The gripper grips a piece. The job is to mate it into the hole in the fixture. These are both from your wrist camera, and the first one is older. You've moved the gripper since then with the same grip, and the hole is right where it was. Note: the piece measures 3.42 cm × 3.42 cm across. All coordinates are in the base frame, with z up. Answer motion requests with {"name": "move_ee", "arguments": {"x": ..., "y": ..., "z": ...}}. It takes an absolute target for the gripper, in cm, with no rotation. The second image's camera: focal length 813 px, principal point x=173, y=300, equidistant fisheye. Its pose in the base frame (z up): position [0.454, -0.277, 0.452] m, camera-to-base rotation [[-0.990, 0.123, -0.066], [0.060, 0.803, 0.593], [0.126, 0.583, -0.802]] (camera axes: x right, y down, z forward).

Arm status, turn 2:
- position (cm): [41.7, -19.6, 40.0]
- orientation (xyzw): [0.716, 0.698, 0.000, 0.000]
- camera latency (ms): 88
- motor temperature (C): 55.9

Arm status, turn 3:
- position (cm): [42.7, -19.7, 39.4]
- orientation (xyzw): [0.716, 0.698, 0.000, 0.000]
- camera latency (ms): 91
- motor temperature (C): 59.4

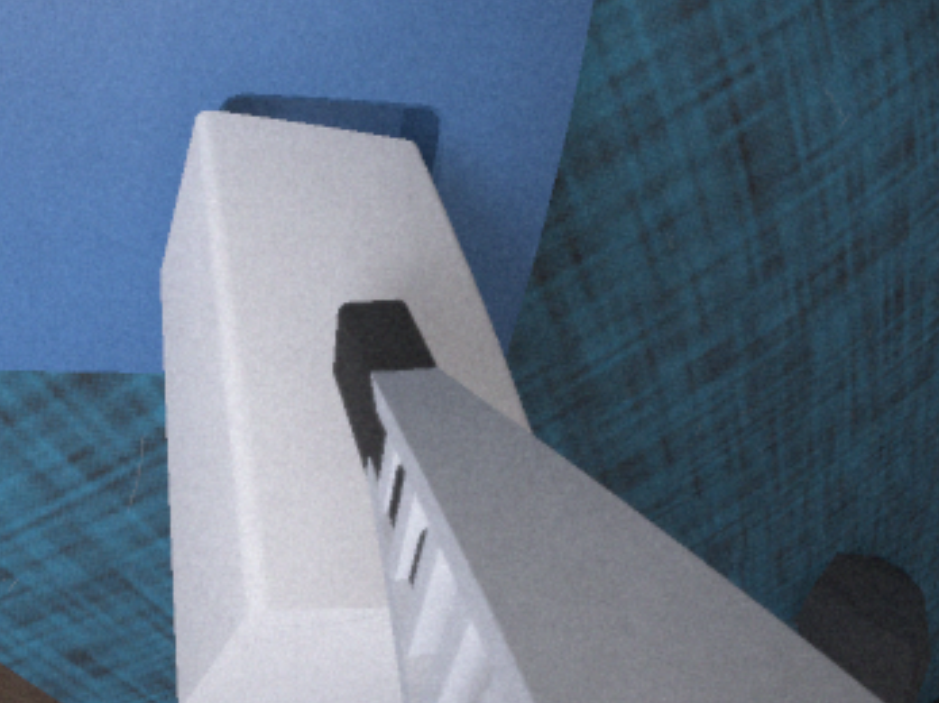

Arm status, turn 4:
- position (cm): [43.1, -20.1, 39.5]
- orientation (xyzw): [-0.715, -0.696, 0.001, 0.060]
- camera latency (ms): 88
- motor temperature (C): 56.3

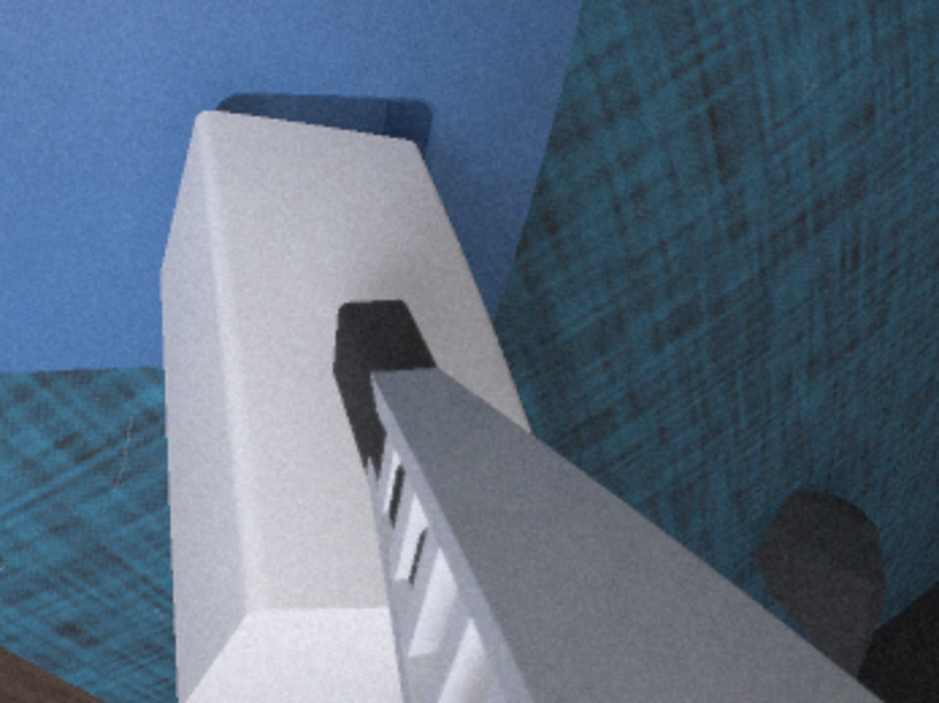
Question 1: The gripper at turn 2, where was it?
[41.7, -19.6, 40.0]
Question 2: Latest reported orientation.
[-0.715, -0.696, 0.001, 0.060]
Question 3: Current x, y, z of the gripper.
[43.1, -20.1, 39.5]
